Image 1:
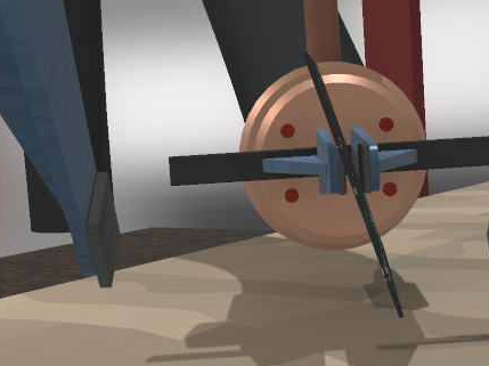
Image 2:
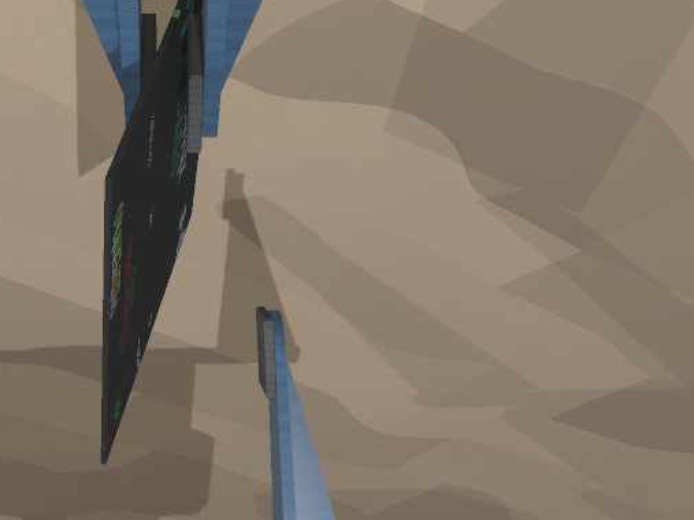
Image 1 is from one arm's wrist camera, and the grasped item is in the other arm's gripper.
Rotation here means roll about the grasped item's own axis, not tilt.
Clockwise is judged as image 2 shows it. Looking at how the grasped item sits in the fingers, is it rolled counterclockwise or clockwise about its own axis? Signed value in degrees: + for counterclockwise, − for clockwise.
-17
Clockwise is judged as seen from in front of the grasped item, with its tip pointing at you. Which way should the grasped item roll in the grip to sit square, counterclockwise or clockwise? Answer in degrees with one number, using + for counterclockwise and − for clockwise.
-17
